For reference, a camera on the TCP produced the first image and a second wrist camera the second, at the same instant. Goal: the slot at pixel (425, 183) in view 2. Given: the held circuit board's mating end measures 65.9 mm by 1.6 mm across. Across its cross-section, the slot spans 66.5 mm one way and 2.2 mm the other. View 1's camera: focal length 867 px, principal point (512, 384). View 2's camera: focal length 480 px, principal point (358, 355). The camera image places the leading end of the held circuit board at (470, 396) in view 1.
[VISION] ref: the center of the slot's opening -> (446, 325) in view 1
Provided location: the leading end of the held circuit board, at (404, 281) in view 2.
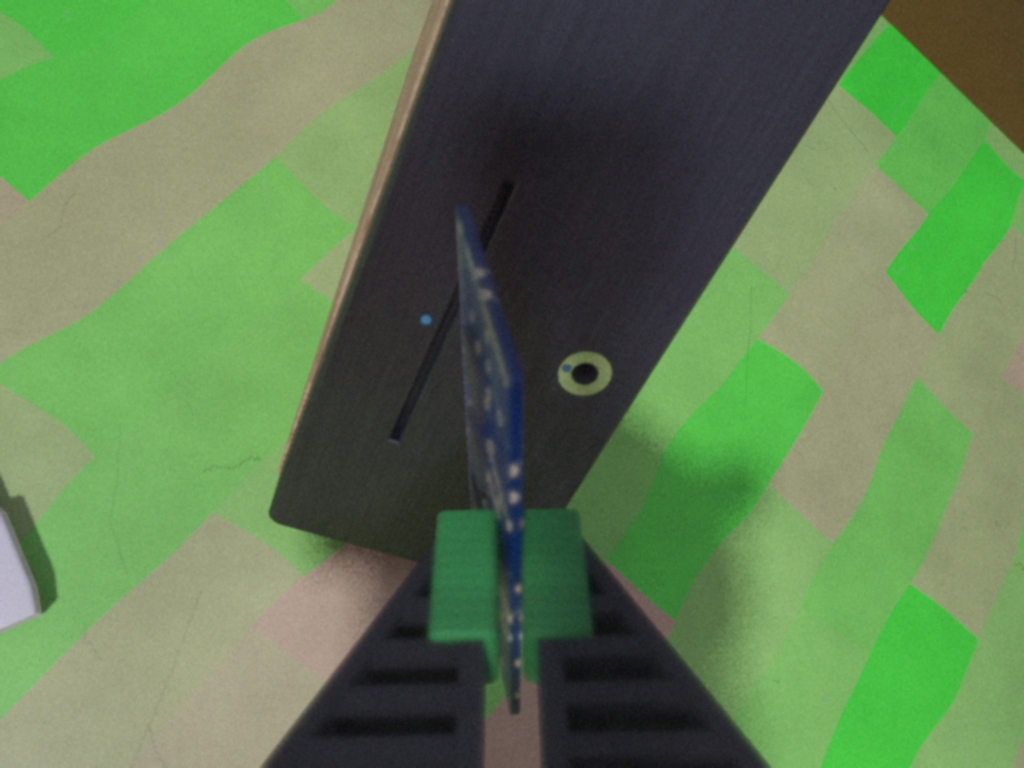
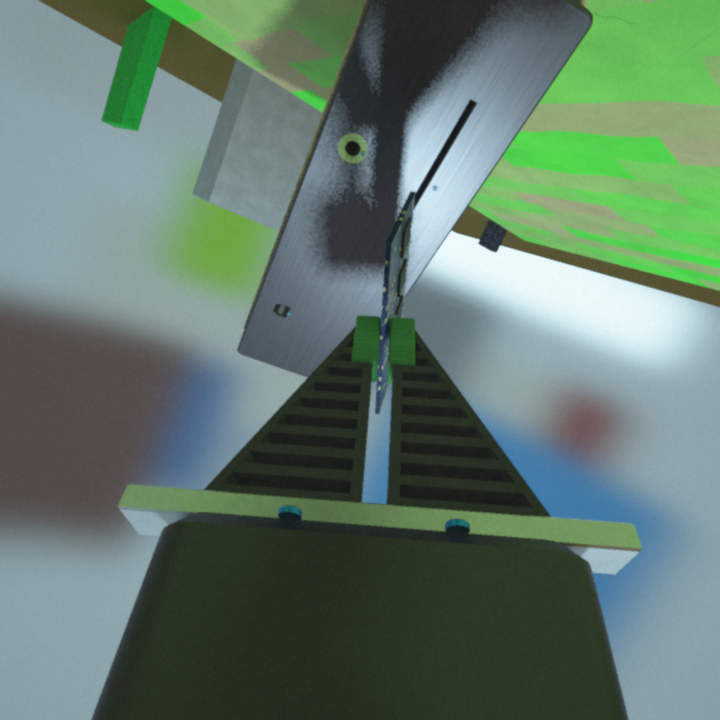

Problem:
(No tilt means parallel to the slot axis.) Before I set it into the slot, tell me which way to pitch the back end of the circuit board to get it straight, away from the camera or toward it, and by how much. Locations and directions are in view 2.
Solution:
Away from the camera by 6°
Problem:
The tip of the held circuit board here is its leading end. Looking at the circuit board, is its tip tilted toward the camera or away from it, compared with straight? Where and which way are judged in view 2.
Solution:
away
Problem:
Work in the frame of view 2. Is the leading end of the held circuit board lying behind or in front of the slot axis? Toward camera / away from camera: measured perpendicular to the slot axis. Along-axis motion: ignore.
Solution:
Behind
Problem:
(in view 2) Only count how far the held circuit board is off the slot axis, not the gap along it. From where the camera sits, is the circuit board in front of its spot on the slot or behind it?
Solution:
behind
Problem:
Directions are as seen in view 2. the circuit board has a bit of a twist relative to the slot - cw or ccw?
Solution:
ccw
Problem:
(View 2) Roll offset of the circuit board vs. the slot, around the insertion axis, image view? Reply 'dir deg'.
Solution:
ccw 24
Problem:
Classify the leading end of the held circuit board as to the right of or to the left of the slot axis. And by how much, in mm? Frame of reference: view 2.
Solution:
8 mm left
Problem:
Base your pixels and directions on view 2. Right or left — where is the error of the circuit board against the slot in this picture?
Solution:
Left
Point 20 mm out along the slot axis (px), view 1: (441, 384)
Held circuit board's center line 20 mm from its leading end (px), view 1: (493, 493)
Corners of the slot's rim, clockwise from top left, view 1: (503, 185), (514, 189), (399, 440), (390, 437)
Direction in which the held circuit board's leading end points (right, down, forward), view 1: [-0.20, -0.65, 0.74]
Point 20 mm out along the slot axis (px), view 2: (426, 209)
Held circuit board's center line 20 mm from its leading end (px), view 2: (392, 313)
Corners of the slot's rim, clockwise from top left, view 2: (469, 102), (474, 105), (390, 247), (386, 245)
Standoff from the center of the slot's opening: 44 mm
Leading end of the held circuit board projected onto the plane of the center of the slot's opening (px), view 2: (405, 217)
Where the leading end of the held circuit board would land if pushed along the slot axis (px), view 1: (475, 259)
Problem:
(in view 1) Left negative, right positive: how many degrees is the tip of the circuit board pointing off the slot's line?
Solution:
-11°
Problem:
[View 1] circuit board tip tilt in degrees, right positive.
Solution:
-11
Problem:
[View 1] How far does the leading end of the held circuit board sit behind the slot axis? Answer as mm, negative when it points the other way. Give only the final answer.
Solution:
-16
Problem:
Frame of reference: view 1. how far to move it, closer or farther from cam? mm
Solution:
farther, 16 mm
